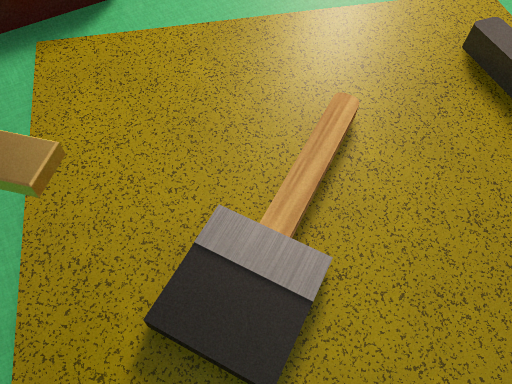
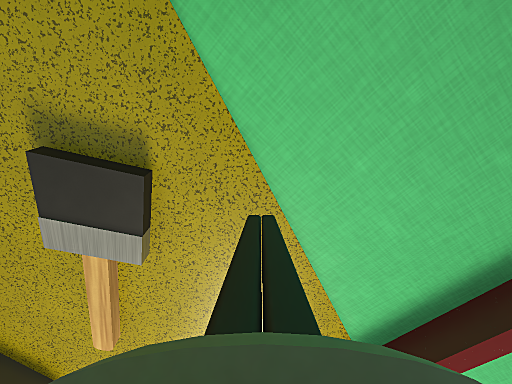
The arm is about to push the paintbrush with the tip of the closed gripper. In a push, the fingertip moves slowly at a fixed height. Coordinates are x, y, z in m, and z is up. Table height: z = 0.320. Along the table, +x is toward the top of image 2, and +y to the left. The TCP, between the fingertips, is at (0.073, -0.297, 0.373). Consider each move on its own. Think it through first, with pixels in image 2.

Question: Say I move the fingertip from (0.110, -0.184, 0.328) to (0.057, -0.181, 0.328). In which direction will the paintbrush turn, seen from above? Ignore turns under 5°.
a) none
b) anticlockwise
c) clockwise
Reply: Center of mass: (99, 247)
Path: (59, 120) to (85, 204)
The line of the push goes through the center of mass.
That leaves almost no lever to turn it.
Answer: a

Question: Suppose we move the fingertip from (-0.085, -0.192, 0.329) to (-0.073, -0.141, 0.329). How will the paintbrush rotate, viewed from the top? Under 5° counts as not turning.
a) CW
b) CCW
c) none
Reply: Center of mass: (99, 247)
Path: (146, 339) to (87, 330)
Looking along the push, its line passes 0.100 m left of the center of mass.
Pushing on the left turns it clockwise.
Answer: a
